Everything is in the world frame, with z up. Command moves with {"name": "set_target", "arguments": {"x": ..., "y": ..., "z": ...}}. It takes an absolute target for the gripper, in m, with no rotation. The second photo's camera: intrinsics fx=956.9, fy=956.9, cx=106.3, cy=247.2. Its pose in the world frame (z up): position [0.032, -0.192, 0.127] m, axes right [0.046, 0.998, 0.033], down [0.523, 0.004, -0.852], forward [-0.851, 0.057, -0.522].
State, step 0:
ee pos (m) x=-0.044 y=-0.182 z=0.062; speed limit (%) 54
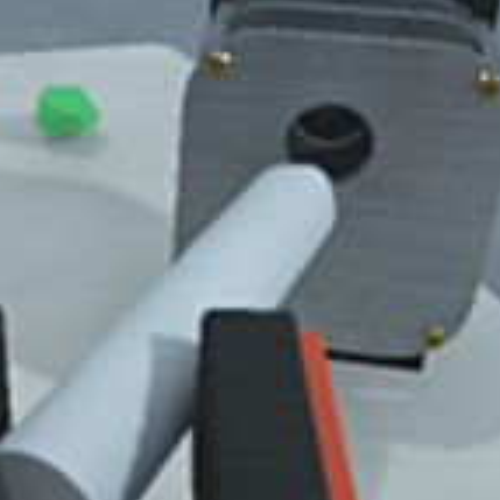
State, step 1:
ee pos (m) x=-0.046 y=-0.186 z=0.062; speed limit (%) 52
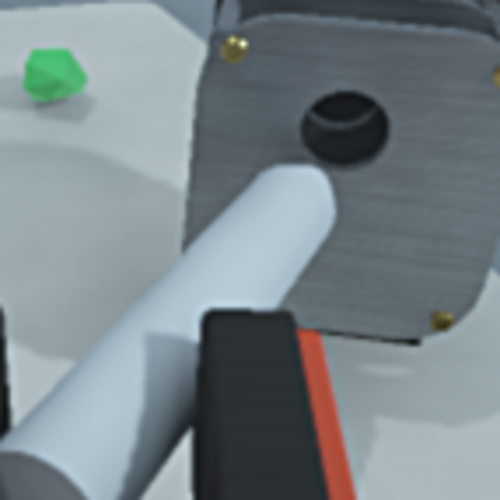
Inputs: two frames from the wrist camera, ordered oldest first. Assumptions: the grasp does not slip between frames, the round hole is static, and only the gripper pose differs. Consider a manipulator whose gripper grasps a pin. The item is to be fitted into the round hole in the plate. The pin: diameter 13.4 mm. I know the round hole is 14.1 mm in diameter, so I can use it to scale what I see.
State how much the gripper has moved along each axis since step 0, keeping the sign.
x=-0.002 y=-0.004 z=0.000

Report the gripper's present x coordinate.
-0.046 m
